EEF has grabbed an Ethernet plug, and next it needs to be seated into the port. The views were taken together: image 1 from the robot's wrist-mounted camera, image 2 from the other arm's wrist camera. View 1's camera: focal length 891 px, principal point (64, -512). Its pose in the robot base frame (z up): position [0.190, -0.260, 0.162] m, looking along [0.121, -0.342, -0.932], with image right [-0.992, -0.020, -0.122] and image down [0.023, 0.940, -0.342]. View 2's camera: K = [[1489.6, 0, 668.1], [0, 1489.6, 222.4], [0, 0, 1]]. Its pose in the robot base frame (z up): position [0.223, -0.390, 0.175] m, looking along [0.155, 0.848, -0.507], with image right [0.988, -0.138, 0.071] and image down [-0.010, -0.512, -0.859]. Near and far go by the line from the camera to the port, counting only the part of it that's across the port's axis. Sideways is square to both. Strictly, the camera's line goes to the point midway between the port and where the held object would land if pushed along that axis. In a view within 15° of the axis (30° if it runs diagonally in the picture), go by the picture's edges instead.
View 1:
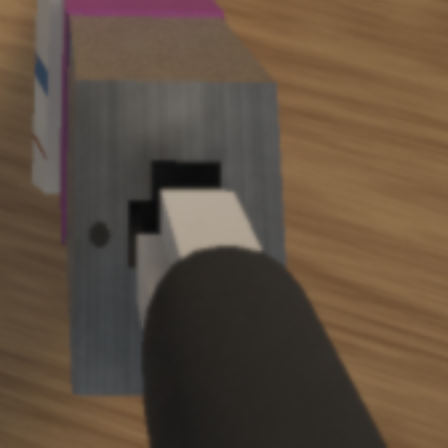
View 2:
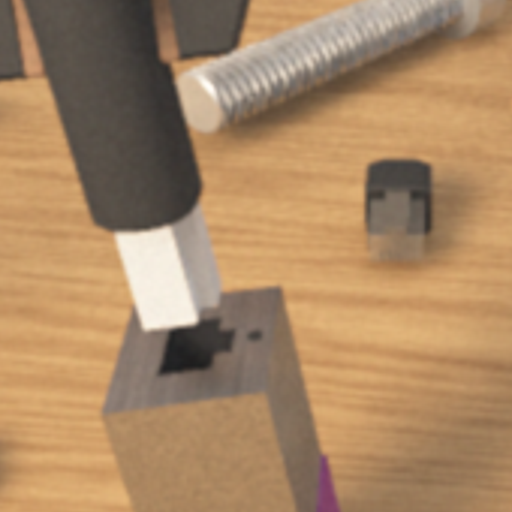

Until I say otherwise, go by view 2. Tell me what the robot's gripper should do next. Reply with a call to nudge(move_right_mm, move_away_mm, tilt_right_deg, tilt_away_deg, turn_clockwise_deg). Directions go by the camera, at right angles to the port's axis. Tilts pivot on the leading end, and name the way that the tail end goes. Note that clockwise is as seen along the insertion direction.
nudge(0.0, 0.2, 0, 0, 0)
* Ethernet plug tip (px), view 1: (198, 268)
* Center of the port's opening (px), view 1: (187, 234)
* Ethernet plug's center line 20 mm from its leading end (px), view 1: (245, 409)
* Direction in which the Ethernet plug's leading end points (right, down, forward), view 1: [-0.02, 0.34, 0.94]
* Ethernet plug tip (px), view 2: (177, 302)
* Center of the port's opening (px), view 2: (190, 345)
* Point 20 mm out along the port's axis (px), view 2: (153, 218)
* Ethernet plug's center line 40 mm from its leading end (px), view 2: (96, 20)
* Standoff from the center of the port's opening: 7.2 mm
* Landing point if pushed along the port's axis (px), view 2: (190, 346)
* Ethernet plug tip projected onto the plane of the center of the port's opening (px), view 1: (187, 232)
